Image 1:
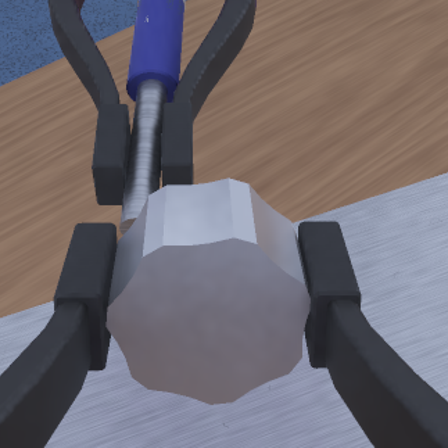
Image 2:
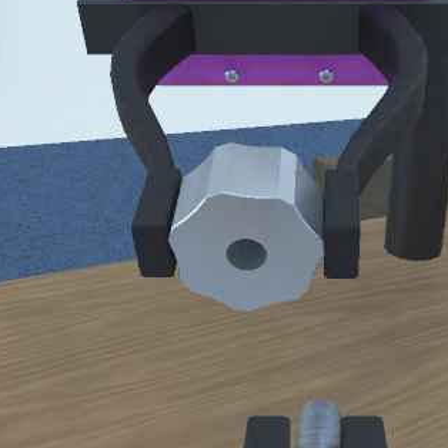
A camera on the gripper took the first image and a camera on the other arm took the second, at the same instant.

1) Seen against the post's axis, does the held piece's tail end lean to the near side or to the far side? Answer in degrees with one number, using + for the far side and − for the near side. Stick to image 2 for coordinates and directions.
-19
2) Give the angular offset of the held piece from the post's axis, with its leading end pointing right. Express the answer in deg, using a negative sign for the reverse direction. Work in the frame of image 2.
+6
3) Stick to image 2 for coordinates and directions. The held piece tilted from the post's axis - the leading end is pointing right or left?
Right
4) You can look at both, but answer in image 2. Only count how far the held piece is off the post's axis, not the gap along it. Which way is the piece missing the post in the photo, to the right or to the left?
It's missing it to the left.
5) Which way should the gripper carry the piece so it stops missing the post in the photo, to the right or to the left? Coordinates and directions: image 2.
It should carry it to the right.
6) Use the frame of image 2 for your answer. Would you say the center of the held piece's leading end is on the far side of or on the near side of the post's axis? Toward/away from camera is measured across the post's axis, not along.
Near side
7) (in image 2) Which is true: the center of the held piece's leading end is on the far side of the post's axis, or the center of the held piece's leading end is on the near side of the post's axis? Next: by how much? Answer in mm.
Near side, 22.6 mm
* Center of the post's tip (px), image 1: (137, 229)
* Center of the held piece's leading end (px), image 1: (208, 255)
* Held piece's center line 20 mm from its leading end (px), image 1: (210, 324)
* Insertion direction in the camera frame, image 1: [0.01, -0.66, 0.75]
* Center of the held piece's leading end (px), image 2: (246, 255)
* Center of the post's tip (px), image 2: (320, 419)
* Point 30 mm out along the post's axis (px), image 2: (324, 353)
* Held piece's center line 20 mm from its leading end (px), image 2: (252, 203)
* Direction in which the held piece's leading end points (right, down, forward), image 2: [0.00, 0.63, -0.77]
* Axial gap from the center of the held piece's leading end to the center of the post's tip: 26.1 mm
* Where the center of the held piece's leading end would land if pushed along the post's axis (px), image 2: (230, 299)
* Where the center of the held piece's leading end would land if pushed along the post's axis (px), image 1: (210, 156)
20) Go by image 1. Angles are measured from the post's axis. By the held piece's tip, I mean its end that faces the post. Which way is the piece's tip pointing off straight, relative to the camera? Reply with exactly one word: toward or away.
away
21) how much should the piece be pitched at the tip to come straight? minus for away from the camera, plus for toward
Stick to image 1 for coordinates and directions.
+20°
